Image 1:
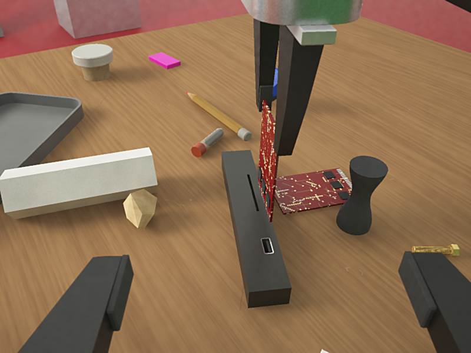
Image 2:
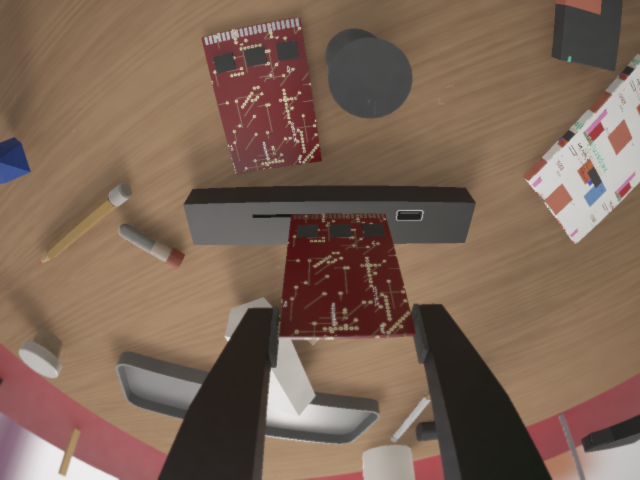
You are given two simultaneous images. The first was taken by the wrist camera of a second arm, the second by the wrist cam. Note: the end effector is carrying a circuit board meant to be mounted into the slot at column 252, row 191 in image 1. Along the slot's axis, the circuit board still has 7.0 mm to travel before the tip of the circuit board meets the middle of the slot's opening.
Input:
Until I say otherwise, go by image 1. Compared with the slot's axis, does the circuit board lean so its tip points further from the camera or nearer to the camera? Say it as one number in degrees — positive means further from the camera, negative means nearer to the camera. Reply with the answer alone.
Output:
0

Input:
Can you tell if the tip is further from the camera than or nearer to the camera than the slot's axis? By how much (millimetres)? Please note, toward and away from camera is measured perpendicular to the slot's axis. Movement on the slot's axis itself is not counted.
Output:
Nearer, 18.1 mm
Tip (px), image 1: (264, 201)
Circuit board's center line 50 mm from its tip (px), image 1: (269, 142)
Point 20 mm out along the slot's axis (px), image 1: (253, 170)
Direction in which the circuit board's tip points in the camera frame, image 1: [-0.02, 0.79, 0.61]
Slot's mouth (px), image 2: (296, 215)
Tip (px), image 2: (338, 215)
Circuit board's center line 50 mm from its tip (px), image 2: (344, 294)
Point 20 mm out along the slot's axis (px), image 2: (294, 240)
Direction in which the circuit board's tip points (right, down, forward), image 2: [0.00, -0.61, 0.80]
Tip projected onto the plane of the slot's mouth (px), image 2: (337, 207)
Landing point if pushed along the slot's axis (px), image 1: (263, 208)

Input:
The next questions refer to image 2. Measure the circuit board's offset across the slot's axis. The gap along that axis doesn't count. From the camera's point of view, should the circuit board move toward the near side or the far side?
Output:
Toward the far side.

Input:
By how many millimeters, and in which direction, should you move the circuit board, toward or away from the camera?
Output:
5.2 mm away from the camera
